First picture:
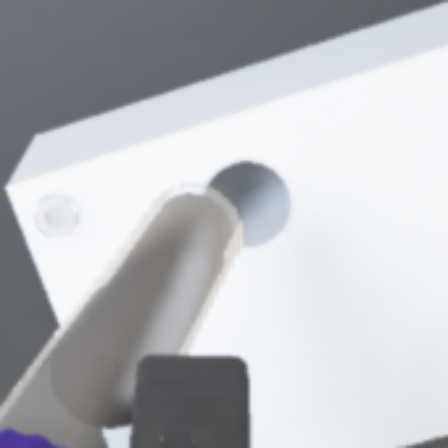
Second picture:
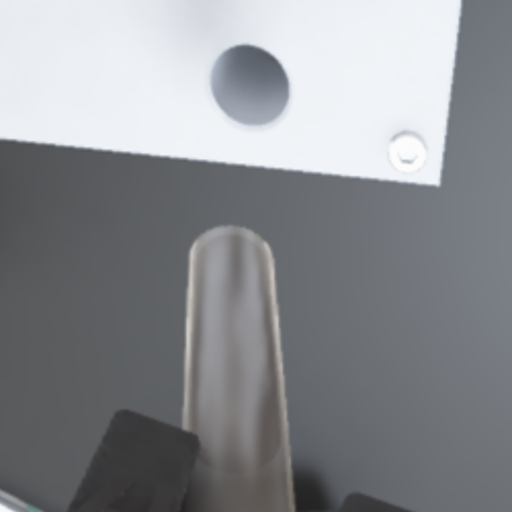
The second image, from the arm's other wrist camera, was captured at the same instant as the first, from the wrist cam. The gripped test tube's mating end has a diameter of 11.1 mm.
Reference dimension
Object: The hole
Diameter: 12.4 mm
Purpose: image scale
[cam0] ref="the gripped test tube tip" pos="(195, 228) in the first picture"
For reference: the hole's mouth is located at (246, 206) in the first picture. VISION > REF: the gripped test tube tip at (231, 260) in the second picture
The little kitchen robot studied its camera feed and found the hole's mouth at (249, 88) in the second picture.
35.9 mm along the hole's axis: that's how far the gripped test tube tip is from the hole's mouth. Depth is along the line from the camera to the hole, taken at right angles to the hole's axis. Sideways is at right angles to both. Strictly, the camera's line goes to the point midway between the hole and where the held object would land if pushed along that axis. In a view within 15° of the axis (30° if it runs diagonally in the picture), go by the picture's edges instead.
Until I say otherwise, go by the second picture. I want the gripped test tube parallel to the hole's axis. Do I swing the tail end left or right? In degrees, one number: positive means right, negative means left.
-10.7

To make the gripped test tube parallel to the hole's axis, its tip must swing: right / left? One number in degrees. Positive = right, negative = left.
10.7

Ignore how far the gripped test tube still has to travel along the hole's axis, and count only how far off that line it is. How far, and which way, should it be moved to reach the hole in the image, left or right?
7.0 mm left

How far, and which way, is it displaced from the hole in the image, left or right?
7.0 mm right

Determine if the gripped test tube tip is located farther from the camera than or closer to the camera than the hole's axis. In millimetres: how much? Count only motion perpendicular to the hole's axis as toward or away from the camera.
Farther, 7.3 mm

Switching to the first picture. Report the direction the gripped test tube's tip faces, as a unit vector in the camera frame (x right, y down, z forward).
[0.20, -0.45, 0.87]

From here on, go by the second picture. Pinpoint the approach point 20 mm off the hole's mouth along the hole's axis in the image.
(224, 140)

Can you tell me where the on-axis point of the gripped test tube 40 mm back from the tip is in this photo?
(236, 456)

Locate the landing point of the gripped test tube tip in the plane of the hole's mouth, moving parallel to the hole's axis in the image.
(273, 149)

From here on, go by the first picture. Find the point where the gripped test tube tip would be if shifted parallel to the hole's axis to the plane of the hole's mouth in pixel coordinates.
(199, 150)

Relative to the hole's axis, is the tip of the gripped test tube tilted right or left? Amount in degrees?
Right, 11.0°

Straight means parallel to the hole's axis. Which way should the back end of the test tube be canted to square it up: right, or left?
It should be canted right.
